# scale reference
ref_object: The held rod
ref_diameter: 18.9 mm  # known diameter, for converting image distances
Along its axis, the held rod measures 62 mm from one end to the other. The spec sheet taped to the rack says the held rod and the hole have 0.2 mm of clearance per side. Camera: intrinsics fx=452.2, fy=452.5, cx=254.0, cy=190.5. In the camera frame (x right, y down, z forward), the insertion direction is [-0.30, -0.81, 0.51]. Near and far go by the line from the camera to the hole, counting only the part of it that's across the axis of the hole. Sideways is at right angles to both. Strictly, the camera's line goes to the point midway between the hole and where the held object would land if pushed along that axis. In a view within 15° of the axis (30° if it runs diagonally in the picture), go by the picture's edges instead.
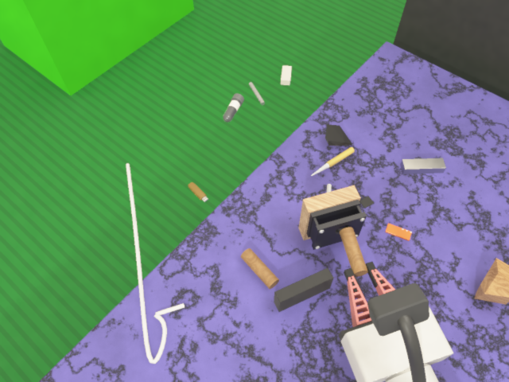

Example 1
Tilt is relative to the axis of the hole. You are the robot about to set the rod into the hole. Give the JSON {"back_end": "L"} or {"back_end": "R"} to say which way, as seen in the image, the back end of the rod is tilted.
{"back_end": "L"}
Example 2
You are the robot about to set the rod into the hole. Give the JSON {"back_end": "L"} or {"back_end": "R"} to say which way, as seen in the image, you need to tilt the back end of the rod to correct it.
{"back_end": "R"}
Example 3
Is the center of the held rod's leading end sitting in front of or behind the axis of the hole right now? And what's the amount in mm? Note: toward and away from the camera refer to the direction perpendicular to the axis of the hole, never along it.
Unclear from this view: probably between 12 mm in front and 3 mm behind. I'd look again from closer, or from another side.
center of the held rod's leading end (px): [346, 230]
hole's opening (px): [342, 229]
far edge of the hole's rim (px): [344, 232]
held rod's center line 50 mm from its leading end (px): [357, 264]
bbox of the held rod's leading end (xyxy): [339, 227, 353, 234]
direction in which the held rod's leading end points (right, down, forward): [-0.19, -0.83, 0.53]
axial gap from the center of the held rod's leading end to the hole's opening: 5 mm
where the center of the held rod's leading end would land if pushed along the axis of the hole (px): [345, 227]
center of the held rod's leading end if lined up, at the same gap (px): [344, 232]
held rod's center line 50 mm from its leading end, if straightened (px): [361, 263]
